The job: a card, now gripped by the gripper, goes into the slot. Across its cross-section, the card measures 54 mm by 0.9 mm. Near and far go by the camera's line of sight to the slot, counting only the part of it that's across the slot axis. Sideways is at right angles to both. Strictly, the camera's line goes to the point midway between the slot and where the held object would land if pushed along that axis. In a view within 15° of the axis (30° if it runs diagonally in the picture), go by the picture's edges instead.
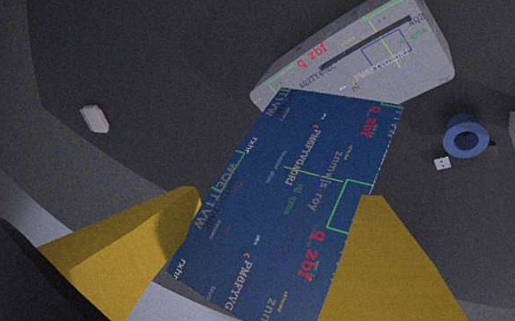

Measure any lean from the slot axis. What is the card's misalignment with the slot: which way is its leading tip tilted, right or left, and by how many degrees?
Right, 9 degrees
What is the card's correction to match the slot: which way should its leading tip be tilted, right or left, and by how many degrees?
Left, 9 degrees
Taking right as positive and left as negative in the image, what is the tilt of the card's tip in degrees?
9°
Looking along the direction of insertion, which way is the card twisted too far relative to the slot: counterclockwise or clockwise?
clockwise
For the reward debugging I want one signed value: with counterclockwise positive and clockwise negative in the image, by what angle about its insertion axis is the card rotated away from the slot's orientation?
-30°
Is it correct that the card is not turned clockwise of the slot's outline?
No
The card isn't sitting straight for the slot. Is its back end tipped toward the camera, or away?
Away
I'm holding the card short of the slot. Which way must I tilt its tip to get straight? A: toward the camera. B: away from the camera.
B
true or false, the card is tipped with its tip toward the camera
true
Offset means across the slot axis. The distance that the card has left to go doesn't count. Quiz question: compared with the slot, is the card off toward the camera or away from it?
Away from it
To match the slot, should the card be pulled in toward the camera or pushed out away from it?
Pulled in
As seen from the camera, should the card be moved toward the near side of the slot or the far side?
near
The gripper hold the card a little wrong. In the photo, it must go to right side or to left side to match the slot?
Right side
